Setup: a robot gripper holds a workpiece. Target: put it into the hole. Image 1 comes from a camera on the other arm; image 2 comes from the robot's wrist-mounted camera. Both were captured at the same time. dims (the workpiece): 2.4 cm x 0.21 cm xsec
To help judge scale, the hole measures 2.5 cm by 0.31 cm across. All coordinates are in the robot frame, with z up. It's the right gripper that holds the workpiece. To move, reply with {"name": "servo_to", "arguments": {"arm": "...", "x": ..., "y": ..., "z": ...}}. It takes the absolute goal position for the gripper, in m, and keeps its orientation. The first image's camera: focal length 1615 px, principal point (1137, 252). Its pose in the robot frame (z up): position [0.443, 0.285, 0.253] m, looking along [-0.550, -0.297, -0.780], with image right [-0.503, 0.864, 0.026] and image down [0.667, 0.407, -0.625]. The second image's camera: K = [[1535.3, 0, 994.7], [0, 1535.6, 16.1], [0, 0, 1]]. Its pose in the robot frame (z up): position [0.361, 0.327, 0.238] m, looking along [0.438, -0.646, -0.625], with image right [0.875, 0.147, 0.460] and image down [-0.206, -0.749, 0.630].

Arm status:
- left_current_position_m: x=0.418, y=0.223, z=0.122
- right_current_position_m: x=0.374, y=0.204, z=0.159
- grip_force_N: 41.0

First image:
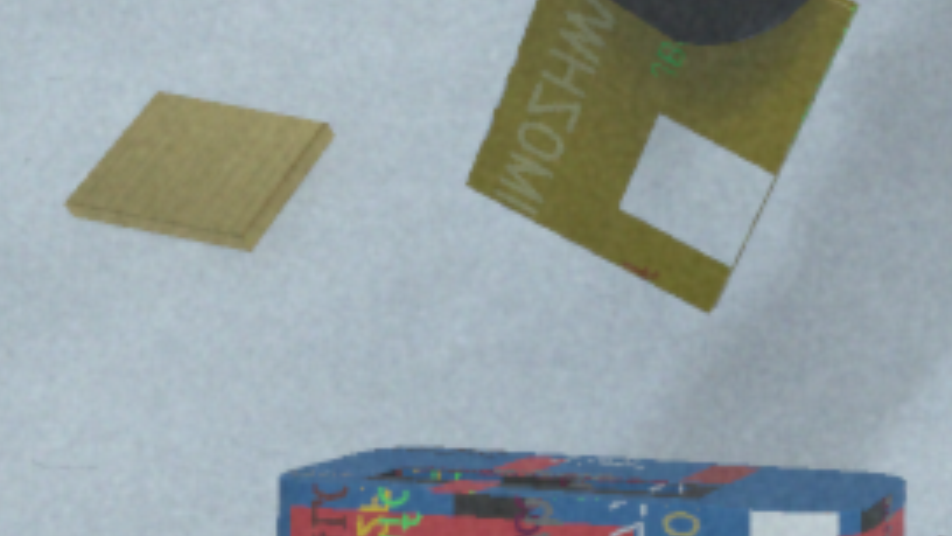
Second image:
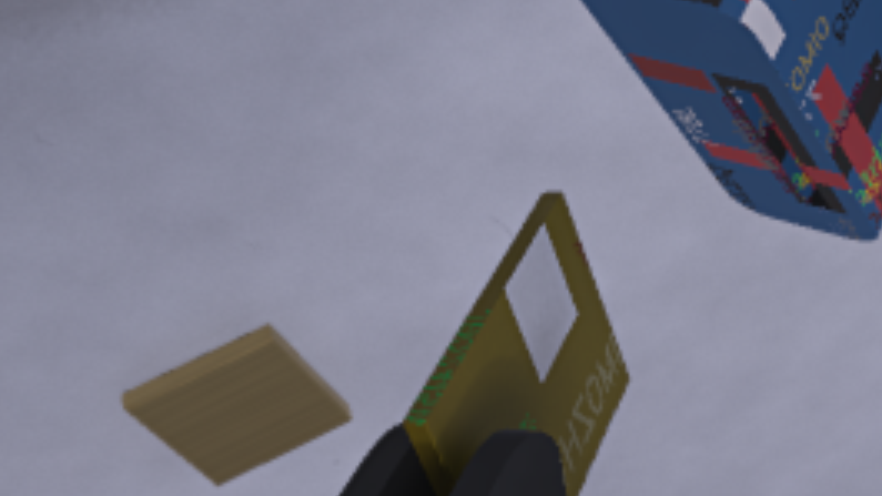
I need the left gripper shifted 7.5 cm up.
{"name": "servo_to", "arguments": {"arm": "left", "x": 0.418, "y": 0.223, "z": 0.197}}
